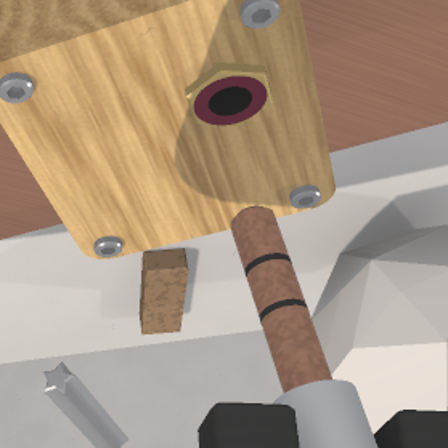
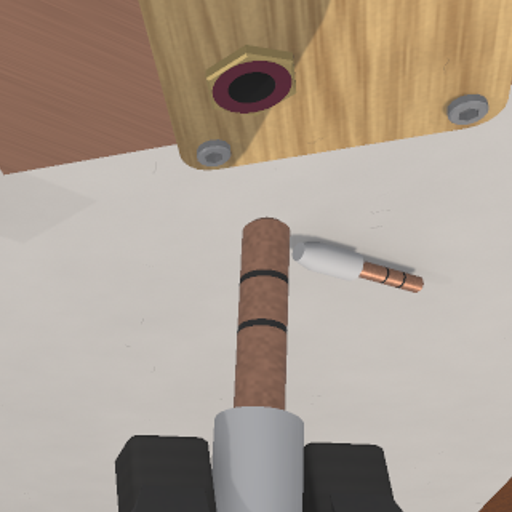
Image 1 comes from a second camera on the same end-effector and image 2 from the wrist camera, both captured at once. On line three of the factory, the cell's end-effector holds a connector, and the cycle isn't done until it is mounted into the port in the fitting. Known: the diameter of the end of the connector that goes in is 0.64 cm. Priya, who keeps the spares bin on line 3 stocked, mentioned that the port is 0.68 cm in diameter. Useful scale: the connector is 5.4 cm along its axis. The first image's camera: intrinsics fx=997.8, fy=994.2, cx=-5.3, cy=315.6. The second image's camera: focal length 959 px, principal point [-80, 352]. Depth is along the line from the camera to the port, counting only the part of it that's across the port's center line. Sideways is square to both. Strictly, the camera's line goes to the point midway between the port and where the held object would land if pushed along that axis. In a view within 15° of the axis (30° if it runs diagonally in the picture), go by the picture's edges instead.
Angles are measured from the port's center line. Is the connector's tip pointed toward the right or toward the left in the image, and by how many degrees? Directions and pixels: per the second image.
Toward the right, 6°
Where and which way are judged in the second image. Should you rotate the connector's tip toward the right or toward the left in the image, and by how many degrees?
Toward the left, 6°
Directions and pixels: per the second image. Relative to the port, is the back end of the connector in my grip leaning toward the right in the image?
No
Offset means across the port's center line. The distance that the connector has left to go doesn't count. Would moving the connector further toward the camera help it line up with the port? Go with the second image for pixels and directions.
Yes
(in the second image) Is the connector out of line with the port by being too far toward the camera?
No
